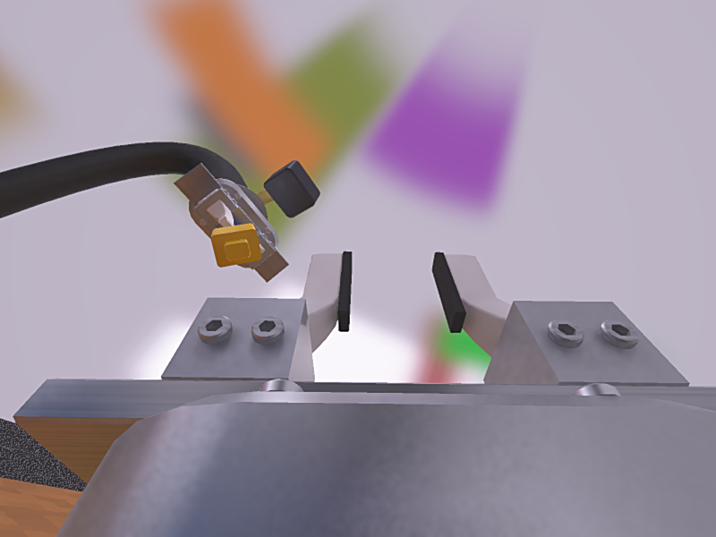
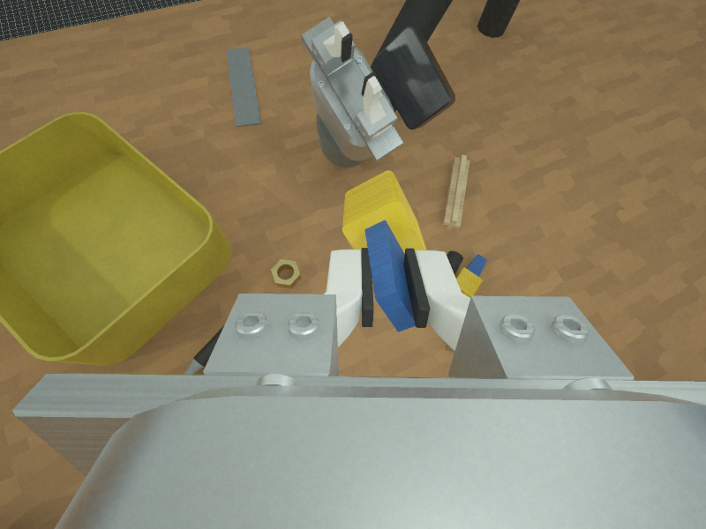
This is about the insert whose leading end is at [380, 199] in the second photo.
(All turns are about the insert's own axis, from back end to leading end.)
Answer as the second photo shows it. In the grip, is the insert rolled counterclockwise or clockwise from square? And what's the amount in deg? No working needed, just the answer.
30° counterclockwise
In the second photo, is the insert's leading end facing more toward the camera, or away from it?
away
